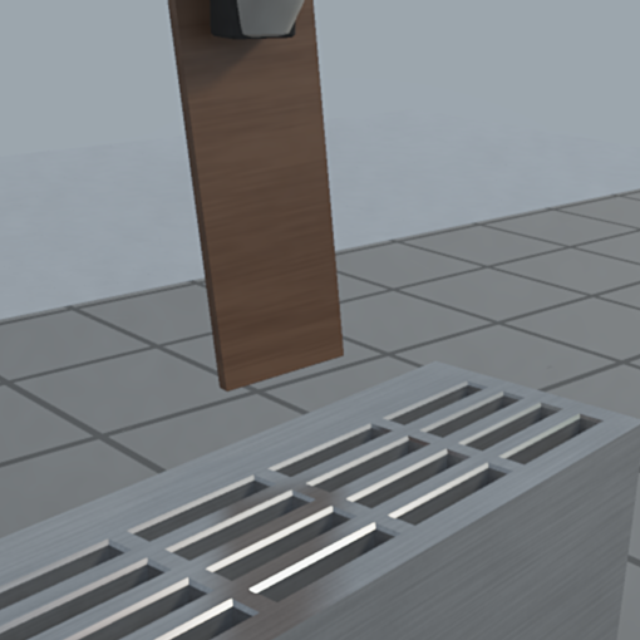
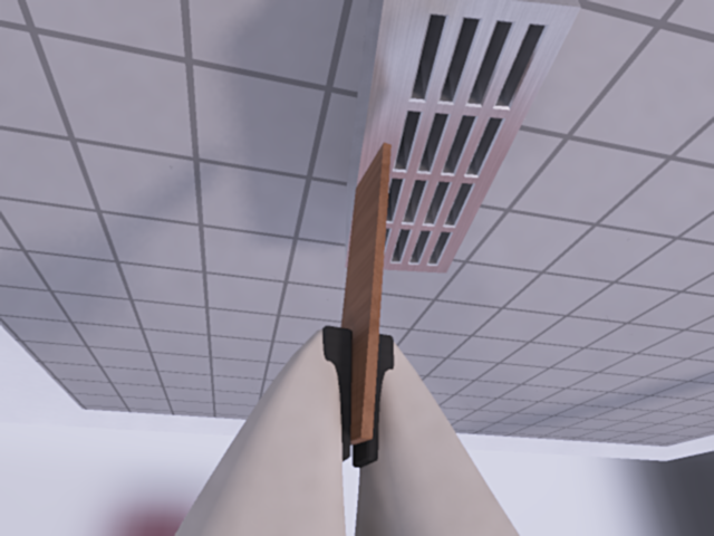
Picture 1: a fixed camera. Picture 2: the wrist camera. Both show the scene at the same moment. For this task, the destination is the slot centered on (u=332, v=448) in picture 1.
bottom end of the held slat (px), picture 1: [283, 372]
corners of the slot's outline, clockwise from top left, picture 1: [272, 468], [371, 424], [388, 430], [290, 475]
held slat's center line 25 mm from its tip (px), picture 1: [267, 225]
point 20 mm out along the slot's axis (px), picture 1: [334, 335]
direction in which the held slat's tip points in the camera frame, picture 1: [0.08, 0.90, 0.43]
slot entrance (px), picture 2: [406, 143]
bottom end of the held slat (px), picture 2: [372, 167]
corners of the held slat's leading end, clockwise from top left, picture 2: [383, 141], [391, 144], [362, 189], [355, 187]
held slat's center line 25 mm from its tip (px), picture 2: [366, 237]
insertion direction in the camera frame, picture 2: [0.01, -0.85, 0.53]
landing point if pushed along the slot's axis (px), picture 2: [372, 141]
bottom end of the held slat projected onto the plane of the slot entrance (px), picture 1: [283, 432]

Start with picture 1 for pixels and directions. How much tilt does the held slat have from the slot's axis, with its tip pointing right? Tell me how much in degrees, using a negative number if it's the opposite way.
+5

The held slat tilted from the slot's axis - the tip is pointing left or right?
right

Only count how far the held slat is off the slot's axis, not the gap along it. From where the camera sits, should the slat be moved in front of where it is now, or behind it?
in front

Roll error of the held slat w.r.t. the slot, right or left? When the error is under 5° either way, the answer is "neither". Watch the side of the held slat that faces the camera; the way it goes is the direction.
left

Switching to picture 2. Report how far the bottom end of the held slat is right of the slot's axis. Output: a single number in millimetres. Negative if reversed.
-11

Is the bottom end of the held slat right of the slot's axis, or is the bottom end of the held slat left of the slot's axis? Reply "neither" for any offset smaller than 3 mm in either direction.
left
